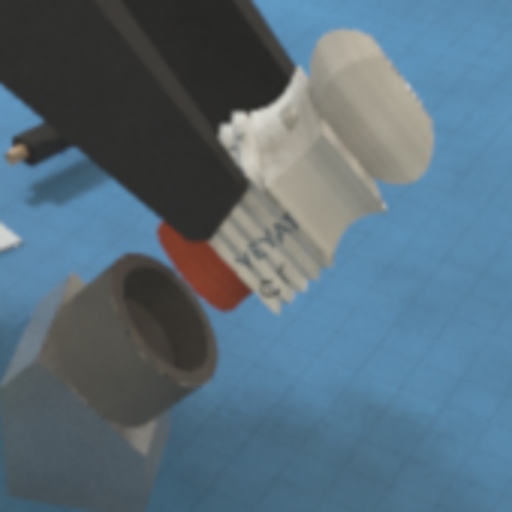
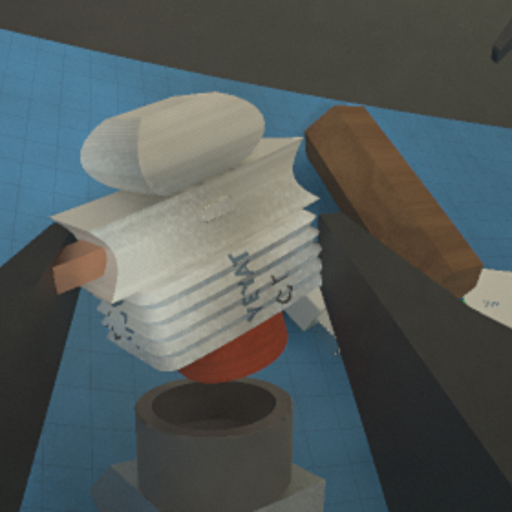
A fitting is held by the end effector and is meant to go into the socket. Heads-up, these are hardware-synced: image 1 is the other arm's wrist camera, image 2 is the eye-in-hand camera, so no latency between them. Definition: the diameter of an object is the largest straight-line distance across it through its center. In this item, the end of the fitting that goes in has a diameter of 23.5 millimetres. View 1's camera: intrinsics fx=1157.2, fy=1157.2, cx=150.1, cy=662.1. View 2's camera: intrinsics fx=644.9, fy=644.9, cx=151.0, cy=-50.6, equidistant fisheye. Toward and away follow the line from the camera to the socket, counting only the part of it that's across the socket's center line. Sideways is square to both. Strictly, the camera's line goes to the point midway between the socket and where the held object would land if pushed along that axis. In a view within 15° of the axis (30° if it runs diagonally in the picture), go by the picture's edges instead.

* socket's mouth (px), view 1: (167, 318)
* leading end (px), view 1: (193, 270)
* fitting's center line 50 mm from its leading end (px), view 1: (385, 92)
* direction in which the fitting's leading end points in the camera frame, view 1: [-0.72, 0.53, 0.45]
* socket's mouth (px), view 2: (214, 403)
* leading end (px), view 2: (232, 352)
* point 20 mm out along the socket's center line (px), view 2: (212, 319)
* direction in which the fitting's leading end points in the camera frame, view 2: [0.27, 0.95, -0.13]
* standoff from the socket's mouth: 13.7 mm
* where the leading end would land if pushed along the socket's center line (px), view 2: (232, 410)
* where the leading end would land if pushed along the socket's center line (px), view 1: (149, 304)
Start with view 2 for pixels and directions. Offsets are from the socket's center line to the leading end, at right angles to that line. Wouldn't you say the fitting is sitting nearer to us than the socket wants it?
Yes
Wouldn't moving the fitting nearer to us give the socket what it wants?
No
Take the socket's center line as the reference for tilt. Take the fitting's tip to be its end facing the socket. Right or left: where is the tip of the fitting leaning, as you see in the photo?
right
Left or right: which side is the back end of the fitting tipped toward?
Left
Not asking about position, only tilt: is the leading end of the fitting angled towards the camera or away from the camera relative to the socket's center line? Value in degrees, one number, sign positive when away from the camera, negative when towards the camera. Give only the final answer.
9
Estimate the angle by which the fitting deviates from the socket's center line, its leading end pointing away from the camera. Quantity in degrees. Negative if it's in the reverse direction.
9
